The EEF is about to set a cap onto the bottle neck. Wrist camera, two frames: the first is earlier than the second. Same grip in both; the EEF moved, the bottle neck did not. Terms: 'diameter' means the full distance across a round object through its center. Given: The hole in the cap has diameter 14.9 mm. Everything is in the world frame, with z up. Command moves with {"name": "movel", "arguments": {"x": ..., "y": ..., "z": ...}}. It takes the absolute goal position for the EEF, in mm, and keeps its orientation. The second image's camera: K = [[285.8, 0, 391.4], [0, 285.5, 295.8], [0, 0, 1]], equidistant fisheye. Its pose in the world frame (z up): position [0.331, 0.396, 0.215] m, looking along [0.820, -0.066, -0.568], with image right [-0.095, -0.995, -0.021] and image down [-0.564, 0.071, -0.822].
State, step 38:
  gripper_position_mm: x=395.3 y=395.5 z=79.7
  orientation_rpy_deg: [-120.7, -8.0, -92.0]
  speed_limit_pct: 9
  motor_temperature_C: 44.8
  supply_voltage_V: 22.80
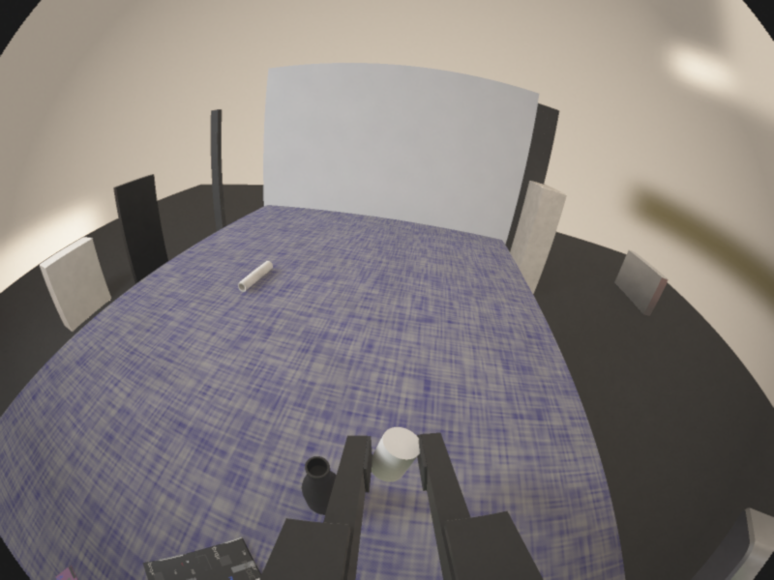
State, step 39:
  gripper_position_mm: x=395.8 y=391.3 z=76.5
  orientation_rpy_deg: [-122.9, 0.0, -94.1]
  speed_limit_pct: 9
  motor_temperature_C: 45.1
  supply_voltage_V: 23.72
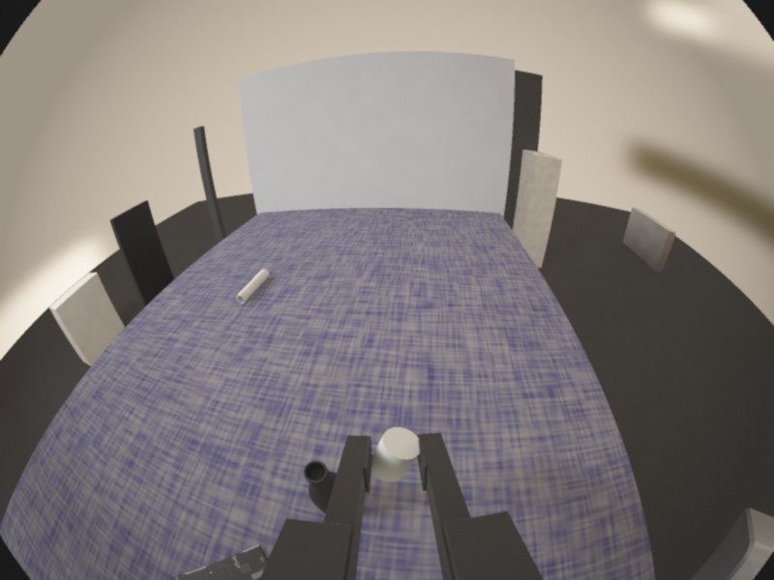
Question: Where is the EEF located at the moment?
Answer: x=395.8 y=391.3 z=76.5
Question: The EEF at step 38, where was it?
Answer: x=395.3 y=395.5 z=79.7
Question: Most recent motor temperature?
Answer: 45.1 C
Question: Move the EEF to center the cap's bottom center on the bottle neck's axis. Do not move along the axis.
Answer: {"name": "movel", "arguments": {"x": 397.3, "y": 431.3, "z": 76.5}}
